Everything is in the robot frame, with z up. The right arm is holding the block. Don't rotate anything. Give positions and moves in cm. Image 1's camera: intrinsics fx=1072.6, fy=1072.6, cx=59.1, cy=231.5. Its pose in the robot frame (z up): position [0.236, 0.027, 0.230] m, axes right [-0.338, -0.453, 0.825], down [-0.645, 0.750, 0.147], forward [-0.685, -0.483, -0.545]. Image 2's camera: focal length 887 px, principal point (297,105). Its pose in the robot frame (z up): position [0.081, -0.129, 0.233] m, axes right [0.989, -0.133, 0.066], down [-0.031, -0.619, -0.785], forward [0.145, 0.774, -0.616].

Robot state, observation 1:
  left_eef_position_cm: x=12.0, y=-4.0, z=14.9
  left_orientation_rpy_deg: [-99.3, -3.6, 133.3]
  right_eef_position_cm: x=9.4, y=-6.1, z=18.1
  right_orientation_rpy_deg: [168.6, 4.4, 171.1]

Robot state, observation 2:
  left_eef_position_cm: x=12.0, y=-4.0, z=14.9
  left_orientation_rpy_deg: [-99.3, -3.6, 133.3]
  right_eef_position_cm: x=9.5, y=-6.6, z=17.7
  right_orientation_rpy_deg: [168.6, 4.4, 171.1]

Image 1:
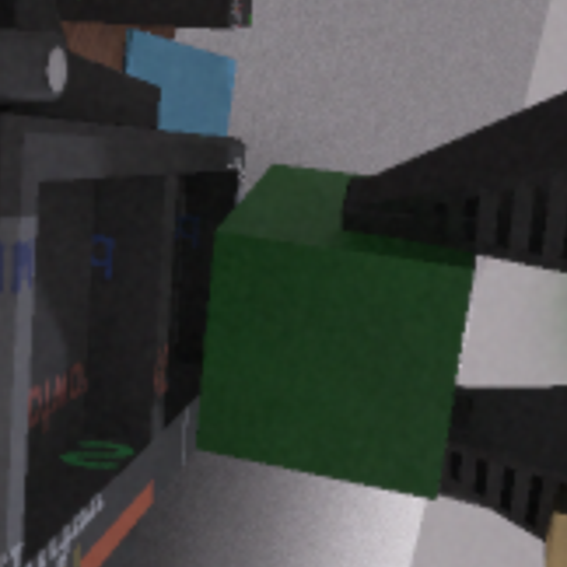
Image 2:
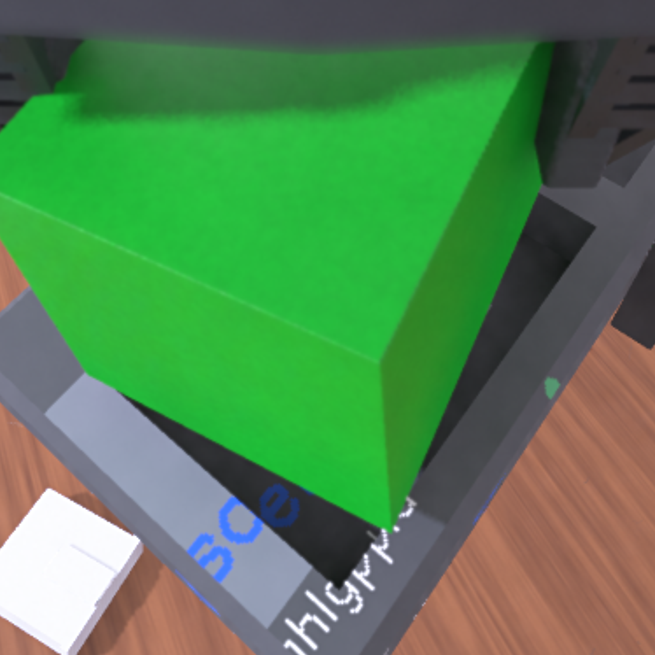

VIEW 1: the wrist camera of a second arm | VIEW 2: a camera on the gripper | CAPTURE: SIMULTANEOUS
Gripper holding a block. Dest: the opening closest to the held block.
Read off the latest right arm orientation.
[168.6, 4.4, 171.1]

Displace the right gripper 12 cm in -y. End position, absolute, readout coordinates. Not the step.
x=9.5, y=-18.6, z=17.7

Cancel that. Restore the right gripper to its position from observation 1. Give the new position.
x=9.4, y=-6.1, z=18.1
